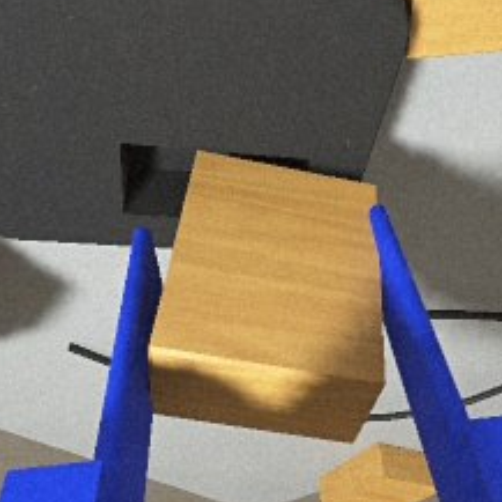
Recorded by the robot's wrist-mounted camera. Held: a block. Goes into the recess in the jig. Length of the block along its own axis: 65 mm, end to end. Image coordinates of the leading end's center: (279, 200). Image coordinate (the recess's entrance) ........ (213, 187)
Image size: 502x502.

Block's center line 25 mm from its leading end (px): (273, 266)
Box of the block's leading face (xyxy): [193, 151, 371, 244]
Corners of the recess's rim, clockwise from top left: (119, 143), (310, 159), (294, 225), (122, 213)
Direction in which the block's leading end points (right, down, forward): [0.05, -0.74, 0.67]
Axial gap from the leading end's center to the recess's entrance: 4.0 mm
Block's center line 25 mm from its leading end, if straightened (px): (285, 272)
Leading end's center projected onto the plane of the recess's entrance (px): (278, 190)

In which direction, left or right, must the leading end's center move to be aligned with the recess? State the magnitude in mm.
17.6 mm left

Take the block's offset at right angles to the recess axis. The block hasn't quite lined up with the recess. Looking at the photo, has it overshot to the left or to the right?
It has overshot to the right.

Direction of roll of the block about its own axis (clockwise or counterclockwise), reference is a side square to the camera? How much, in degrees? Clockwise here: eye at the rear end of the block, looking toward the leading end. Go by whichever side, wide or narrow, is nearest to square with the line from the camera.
6° clockwise

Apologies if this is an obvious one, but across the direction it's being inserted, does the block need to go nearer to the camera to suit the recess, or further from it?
nearer

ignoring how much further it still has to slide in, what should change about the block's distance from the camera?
make it closer

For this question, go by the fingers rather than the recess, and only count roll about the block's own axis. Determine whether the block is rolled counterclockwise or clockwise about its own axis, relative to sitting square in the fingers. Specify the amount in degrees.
14° clockwise

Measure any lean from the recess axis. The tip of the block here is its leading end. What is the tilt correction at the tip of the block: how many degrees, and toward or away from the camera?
5° toward the camera

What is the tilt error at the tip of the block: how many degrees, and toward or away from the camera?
5° away from the camera

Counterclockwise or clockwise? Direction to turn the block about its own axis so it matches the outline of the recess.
Counterclockwise

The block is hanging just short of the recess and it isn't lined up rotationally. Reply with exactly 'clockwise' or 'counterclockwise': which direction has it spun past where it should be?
clockwise
